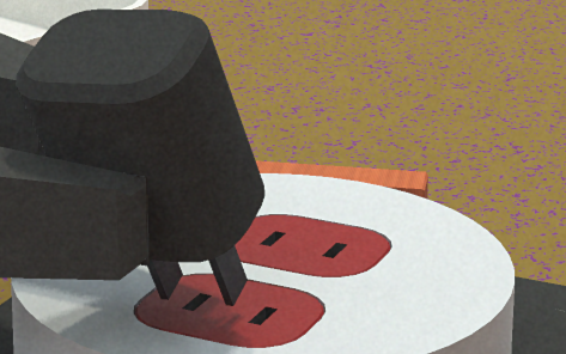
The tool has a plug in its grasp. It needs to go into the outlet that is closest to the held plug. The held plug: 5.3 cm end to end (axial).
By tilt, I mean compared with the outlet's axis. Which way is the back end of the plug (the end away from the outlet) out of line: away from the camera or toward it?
Toward it

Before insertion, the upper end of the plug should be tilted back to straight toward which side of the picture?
Right

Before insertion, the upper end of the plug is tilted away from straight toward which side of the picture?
Left

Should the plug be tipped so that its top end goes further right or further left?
right

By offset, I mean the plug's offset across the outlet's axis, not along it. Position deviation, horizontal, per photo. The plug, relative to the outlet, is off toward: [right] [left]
Left
